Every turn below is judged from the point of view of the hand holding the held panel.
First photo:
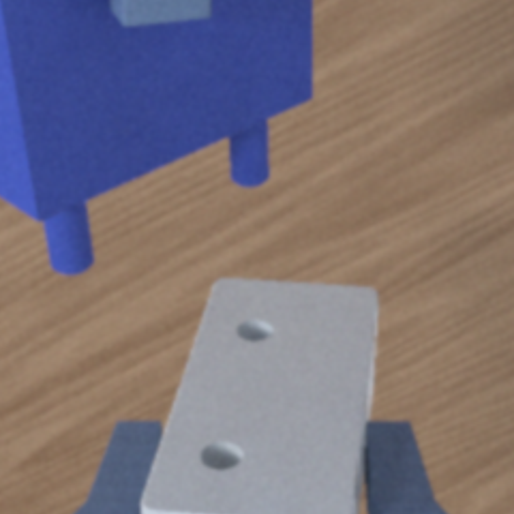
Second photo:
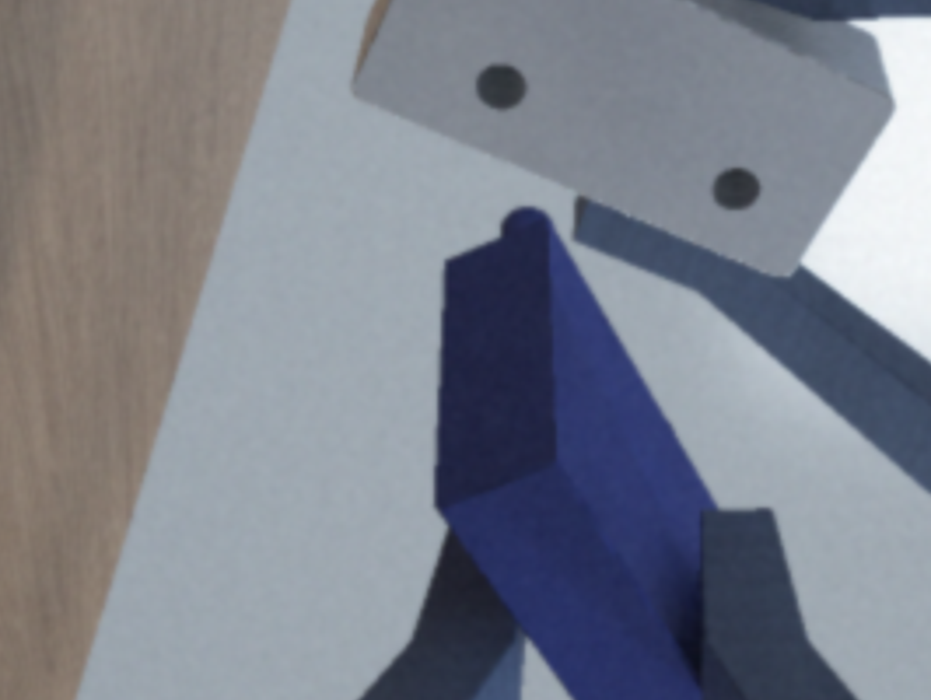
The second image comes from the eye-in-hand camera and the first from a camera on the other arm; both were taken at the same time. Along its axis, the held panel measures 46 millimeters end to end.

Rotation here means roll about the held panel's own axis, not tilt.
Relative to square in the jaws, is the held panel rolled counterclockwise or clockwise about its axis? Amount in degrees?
24° counterclockwise
